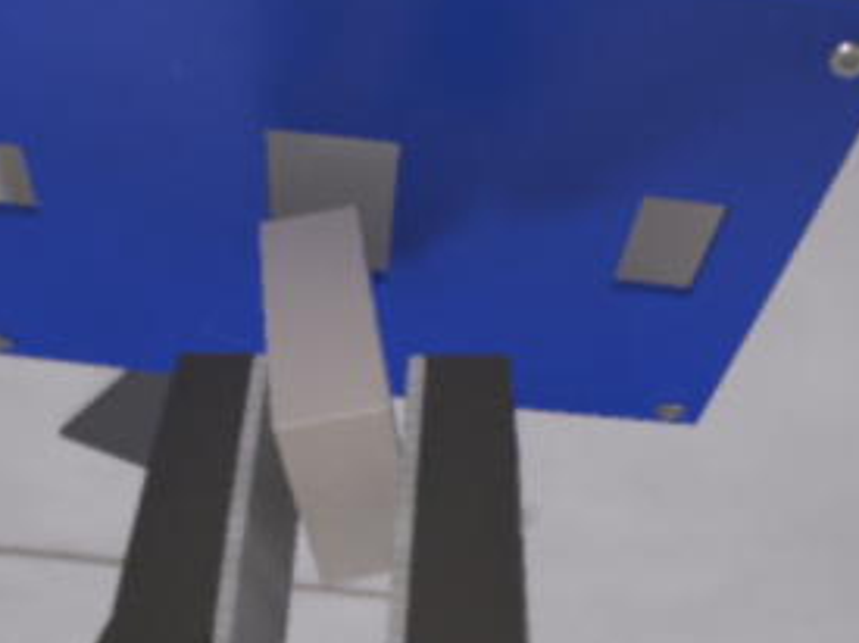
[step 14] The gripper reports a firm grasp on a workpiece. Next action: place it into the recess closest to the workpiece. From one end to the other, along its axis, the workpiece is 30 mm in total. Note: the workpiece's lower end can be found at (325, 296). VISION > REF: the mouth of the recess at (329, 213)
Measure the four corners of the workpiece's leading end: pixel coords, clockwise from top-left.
(260, 222), (355, 205), (385, 362), (299, 378)
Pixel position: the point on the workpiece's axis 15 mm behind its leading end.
(337, 390)
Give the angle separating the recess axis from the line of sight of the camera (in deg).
53
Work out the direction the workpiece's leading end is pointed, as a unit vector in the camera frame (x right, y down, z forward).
[-0.24, -0.63, 0.73]
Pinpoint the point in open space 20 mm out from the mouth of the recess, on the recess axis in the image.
(305, 370)
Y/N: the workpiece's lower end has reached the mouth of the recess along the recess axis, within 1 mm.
No
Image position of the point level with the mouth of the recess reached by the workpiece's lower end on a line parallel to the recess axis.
(335, 228)
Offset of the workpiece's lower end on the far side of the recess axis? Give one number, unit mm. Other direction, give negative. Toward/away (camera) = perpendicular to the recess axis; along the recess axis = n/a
3
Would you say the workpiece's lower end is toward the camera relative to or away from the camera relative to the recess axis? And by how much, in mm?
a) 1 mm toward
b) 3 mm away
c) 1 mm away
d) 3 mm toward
b
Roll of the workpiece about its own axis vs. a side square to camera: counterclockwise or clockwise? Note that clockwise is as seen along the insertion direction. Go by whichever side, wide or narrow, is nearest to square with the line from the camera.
Counterclockwise
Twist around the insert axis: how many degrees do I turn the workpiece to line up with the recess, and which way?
10°, clockwise
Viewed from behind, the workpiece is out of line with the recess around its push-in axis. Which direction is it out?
Counterclockwise
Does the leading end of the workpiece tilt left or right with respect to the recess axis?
Left
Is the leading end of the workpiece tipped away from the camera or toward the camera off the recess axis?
Away
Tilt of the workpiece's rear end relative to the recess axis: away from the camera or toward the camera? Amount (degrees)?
20° toward
